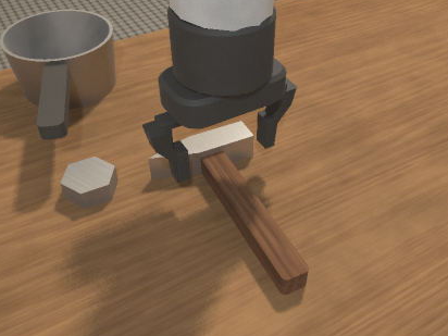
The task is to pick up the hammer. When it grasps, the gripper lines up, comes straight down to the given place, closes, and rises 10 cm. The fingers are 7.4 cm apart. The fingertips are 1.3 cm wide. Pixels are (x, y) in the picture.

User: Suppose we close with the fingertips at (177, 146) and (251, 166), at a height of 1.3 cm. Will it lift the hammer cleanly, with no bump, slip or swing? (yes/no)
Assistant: yes
